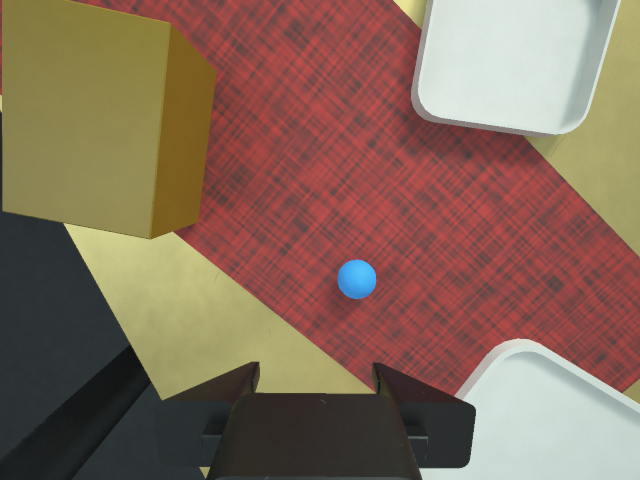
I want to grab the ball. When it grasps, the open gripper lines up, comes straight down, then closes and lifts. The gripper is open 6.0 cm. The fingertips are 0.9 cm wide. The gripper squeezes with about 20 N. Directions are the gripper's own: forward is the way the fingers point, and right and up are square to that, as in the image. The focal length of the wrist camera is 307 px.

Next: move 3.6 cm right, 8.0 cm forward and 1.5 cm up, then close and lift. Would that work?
No

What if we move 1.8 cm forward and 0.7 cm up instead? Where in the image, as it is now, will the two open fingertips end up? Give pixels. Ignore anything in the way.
[265, 340] and [367, 341]

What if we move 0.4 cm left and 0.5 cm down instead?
[253, 377] and [364, 378]
